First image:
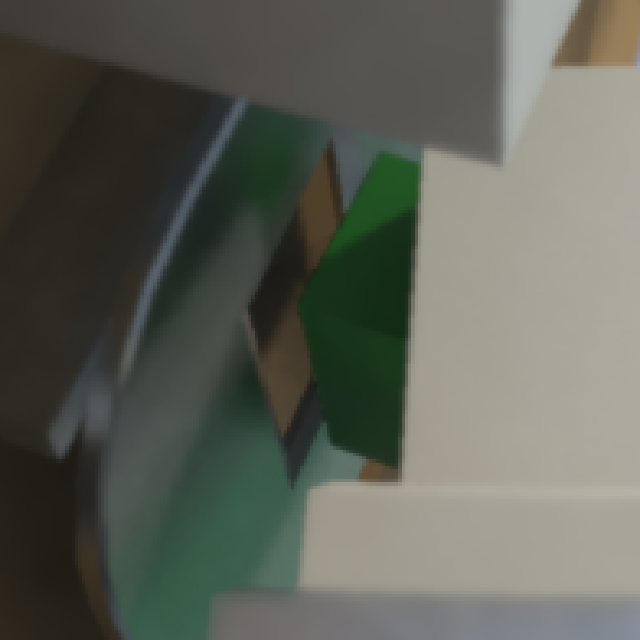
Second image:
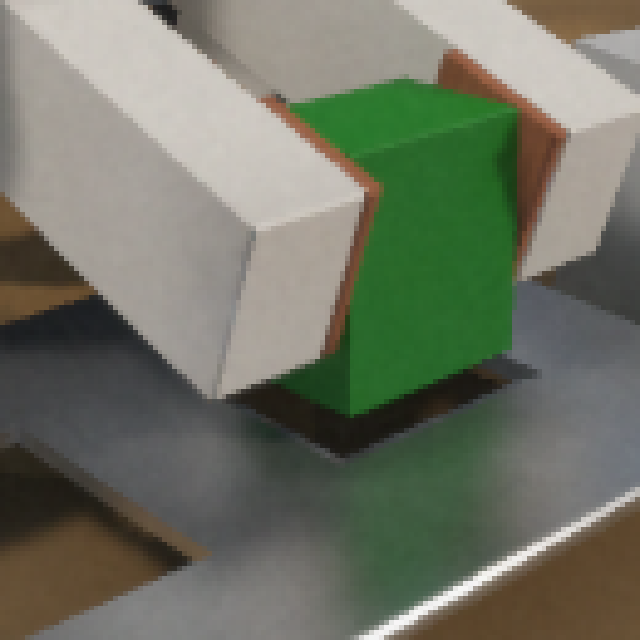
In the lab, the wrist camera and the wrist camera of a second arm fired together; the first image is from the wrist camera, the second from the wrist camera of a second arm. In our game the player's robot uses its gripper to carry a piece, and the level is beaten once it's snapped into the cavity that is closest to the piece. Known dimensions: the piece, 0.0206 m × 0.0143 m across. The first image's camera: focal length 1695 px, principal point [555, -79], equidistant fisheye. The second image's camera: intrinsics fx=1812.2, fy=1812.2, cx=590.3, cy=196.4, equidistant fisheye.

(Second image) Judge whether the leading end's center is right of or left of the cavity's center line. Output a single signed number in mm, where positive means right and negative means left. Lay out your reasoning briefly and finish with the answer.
Leading end at [377, 360], cavity at [370, 379]
Gap along the axis ≈ 2.2 mm
Pushed straight in, it lands at [377, 382]
Its miss has a component of 6.3 px right
Scale that way ≈ 10.91 px/mm
Offset = 6.3 / 10.91 = 0.6 mm
=> 0.6
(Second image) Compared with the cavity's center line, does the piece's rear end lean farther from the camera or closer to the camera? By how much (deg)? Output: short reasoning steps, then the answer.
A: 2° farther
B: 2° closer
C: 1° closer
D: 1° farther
Leading end at [377, 360]
20 mm back along its center line: [378, 150]
If it were straight, that would be at [386, 153]
The difference has a component of 3.1 px farther from the camera
At about 3.9 px/mm, that's 3.1 / 3.9 = 0.8 mm
Its rear end leans asin(0.8 / 20) = 2° that way, so its leading end points closer to the camera
=> A
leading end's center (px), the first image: [351, 303]
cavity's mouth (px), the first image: [319, 304]
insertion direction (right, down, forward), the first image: [-0.96, -0.21, 0.21]
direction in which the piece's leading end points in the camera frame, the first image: [-0.94, -0.24, 0.25]
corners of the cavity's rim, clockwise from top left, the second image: [223, 384], [395, 318], [515, 373], [342, 449]
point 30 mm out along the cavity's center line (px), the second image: [383, 65]
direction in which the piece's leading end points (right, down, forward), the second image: [-0.04, 0.95, 0.32]
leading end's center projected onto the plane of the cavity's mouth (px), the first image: [323, 295]
